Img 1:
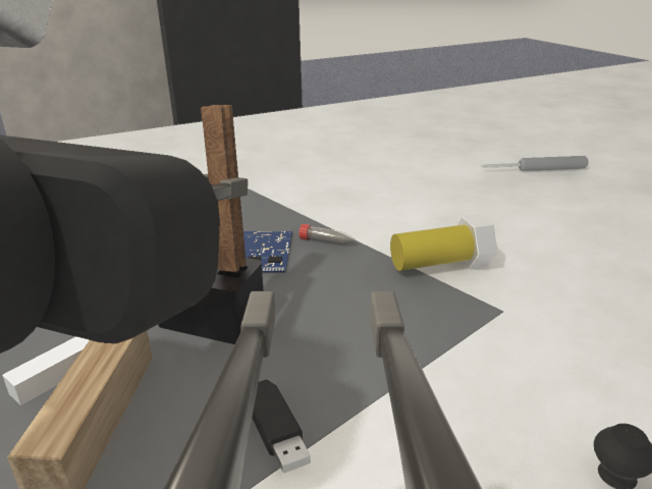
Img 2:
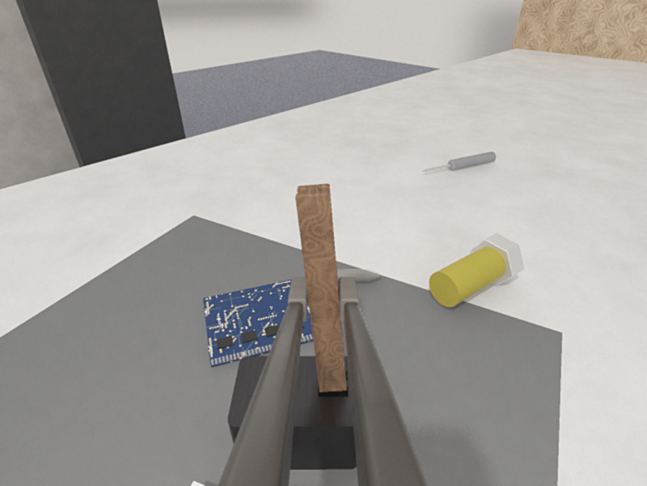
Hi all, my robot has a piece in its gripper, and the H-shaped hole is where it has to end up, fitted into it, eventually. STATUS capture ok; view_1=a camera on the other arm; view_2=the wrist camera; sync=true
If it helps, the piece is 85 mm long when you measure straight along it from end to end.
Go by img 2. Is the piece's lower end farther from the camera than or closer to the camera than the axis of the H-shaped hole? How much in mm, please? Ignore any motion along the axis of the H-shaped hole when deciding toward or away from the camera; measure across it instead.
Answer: 0.2 mm closer
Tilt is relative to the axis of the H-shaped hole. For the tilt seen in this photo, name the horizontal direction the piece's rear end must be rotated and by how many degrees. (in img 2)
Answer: Right, 5°
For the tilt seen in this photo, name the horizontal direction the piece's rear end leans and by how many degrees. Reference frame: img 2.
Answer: Left, 5°
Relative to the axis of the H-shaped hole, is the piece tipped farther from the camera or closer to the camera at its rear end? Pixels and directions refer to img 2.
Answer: farther
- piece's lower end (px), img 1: (232, 268)
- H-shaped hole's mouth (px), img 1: (232, 270)
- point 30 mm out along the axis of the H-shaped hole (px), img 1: (227, 219)
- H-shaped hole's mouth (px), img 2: (333, 383)
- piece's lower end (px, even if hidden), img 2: (333, 382)
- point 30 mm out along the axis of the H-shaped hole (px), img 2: (334, 334)
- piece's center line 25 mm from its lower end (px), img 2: (328, 334)
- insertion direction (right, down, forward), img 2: [0.00, 0.82, 0.57]
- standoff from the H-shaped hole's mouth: 1.3 mm
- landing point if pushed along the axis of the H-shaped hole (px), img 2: (333, 383)
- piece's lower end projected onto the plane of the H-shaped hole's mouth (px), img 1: (232, 270)
